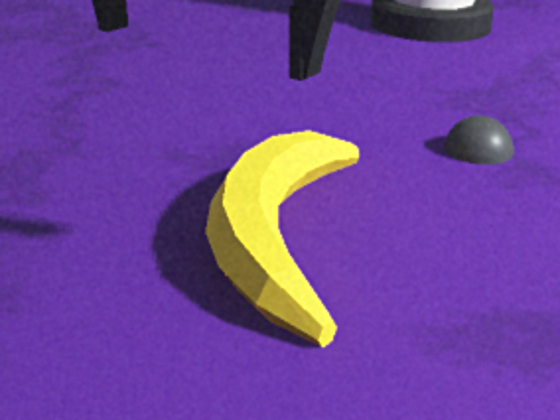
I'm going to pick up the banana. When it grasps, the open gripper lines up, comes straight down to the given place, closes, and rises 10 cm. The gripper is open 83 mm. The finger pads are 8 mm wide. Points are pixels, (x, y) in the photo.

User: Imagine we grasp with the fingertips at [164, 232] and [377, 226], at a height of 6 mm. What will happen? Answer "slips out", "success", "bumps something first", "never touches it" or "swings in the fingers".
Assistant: success
